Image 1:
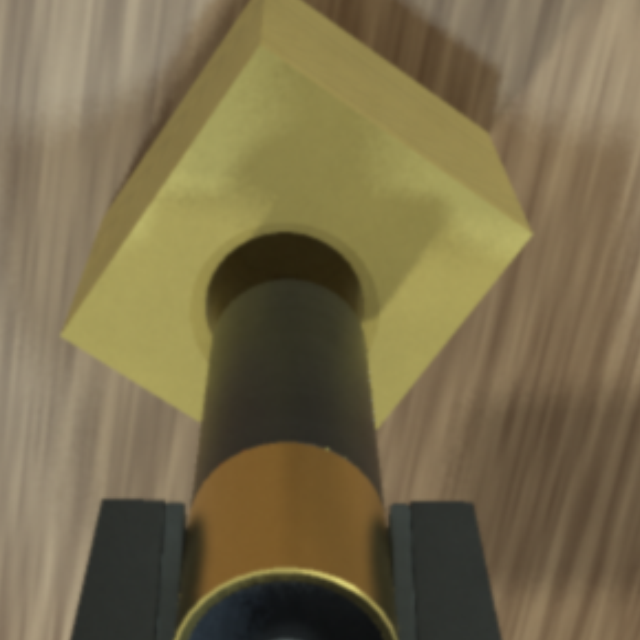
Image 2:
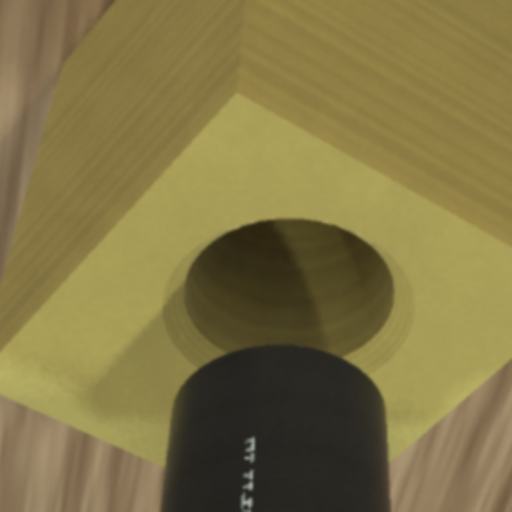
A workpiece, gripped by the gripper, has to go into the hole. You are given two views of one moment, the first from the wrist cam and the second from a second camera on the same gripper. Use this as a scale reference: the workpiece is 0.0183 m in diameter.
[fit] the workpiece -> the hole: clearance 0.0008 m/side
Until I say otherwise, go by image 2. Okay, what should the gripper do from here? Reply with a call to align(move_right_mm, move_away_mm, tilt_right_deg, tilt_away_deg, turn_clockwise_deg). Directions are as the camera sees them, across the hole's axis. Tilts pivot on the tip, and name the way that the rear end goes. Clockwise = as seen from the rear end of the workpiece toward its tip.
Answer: align(0.5, 0.4, 0, 0, 0)
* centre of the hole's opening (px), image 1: [284, 313]
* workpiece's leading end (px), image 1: [288, 351]
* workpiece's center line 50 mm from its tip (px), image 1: [287, 572]
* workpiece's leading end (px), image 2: [279, 414]
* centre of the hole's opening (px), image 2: [288, 310]
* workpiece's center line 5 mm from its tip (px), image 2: [277, 468]
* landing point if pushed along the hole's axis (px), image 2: [283, 307]
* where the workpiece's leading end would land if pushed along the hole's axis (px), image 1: [288, 316]
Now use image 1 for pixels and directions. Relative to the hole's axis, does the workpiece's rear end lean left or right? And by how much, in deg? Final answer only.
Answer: 0.0°
